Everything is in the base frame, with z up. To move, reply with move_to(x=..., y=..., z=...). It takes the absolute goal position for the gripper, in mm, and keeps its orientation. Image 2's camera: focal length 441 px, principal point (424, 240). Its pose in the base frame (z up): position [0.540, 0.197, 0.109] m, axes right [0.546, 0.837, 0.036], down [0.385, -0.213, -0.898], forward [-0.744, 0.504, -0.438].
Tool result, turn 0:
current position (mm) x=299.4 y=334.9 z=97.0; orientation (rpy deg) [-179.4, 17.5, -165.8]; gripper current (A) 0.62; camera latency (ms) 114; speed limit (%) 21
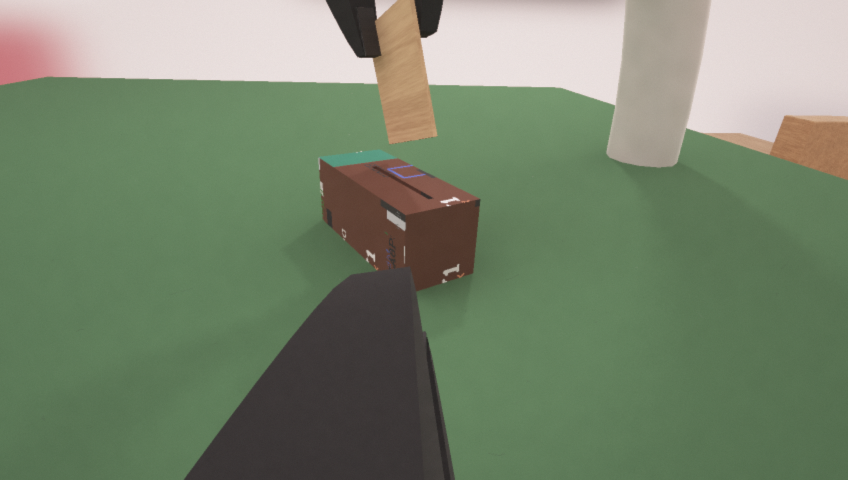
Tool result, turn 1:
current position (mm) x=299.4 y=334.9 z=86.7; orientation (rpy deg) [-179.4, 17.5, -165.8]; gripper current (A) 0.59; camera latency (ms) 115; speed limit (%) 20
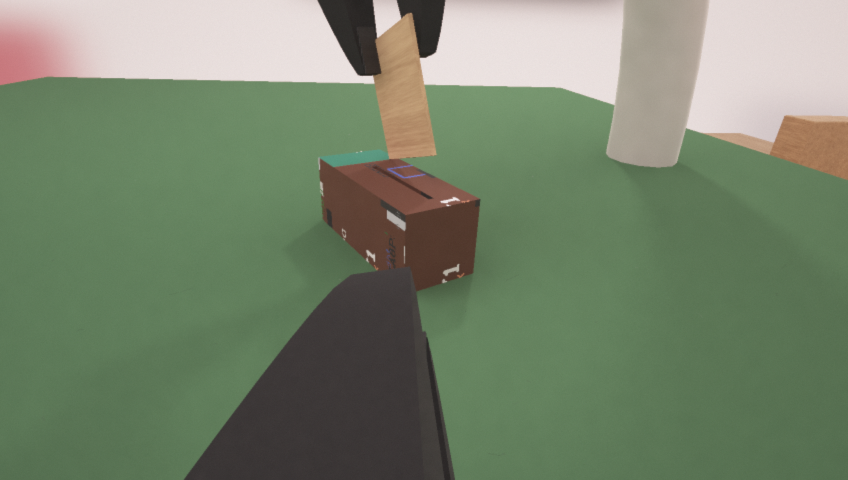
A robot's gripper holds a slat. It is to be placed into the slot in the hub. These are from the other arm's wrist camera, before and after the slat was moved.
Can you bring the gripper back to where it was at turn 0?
move_to(x=299.4, y=334.9, z=97.0)

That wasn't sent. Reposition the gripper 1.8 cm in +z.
move_to(x=299.4, y=334.9, z=104.7)

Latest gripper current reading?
0.59 A
